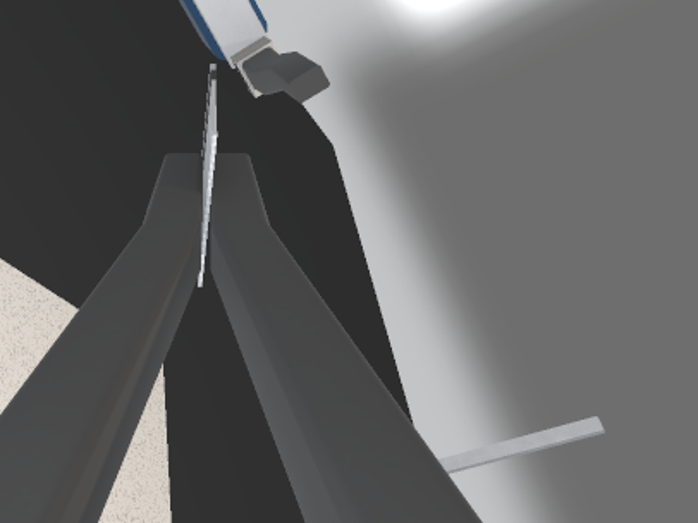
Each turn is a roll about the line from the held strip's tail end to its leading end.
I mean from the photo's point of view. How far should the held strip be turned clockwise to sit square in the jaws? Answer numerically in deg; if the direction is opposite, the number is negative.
-5
